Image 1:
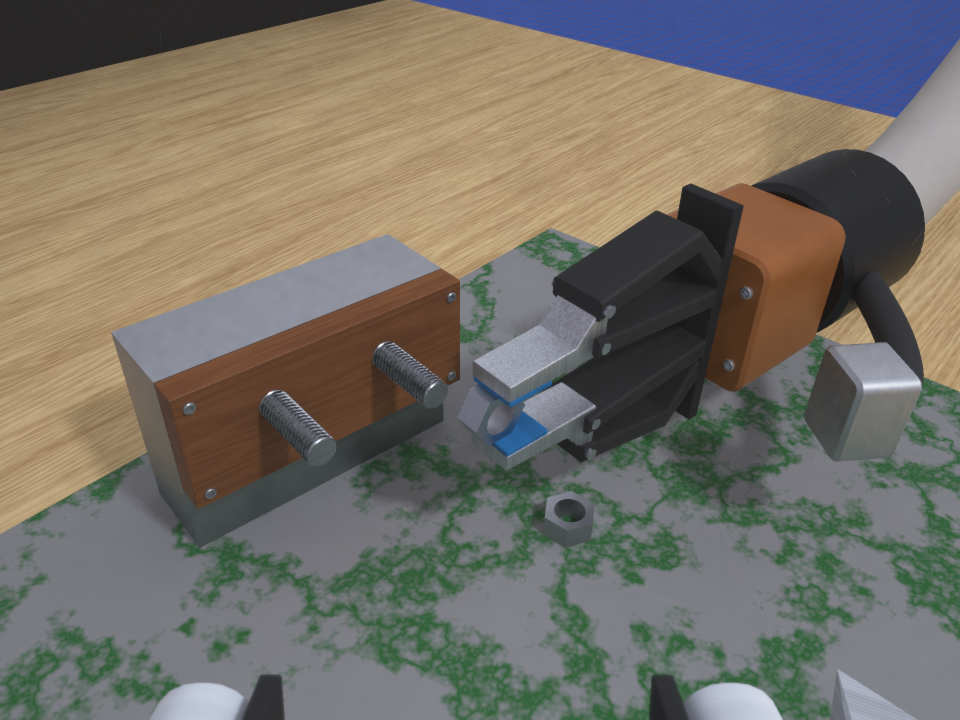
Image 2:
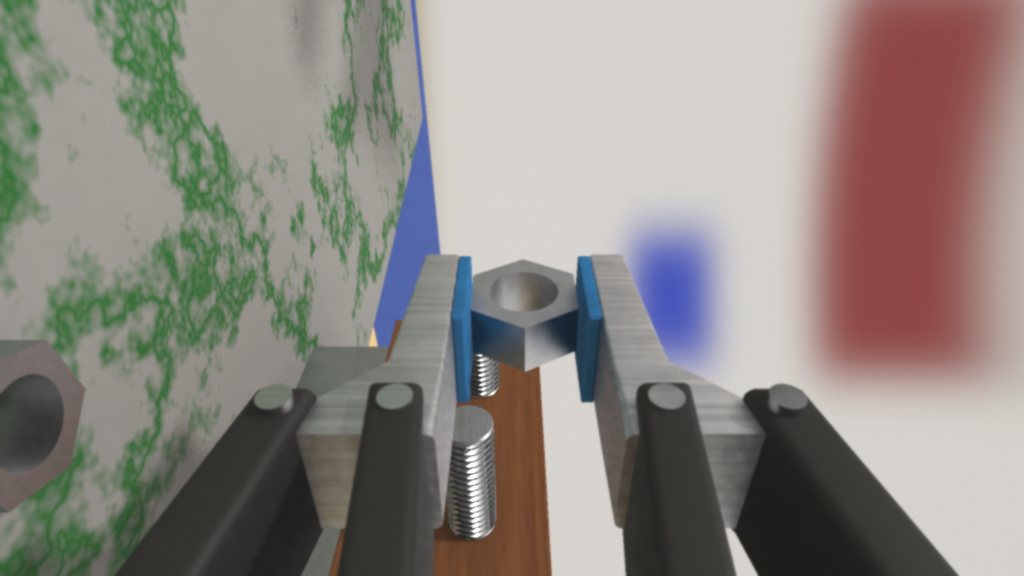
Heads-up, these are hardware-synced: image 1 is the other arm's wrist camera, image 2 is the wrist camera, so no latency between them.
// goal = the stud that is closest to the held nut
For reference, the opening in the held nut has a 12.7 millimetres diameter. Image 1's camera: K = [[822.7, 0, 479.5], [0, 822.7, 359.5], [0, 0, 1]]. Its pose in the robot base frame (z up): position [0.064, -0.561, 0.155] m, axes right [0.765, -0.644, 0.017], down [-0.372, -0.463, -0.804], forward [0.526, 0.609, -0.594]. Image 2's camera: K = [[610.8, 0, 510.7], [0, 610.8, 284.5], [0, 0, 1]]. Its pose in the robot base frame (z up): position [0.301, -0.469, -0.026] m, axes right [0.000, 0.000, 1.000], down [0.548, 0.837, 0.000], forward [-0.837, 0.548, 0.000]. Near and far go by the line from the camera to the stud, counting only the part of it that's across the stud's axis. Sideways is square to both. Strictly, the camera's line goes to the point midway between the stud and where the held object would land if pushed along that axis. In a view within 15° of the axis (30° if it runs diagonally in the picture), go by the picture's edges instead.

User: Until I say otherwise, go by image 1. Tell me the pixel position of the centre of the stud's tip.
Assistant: (436, 395)

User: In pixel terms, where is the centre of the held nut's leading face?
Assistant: (481, 403)

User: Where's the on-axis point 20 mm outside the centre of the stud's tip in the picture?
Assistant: (470, 423)

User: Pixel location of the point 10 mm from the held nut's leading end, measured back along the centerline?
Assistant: (500, 418)

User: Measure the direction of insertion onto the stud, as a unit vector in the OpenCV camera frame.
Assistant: [-0.64, -0.46, 0.61]

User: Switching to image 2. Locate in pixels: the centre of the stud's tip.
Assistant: (467, 423)

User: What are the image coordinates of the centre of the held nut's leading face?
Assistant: (524, 334)

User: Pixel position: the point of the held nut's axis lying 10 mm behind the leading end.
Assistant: (523, 291)

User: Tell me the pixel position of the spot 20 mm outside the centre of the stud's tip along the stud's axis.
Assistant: (463, 351)

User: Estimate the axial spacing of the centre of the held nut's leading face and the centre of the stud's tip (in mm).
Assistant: 24.8

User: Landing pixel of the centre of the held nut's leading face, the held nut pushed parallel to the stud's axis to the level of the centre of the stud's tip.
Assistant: (522, 424)

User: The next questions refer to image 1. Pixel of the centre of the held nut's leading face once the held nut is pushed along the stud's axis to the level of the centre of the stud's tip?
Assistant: (436, 369)

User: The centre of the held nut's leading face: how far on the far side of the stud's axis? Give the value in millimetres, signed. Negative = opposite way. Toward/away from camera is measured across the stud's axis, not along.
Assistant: -9.3

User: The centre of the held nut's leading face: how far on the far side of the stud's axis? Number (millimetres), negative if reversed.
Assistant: -9.3

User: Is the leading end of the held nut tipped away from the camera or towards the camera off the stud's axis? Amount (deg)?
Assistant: 1.4 degrees towards
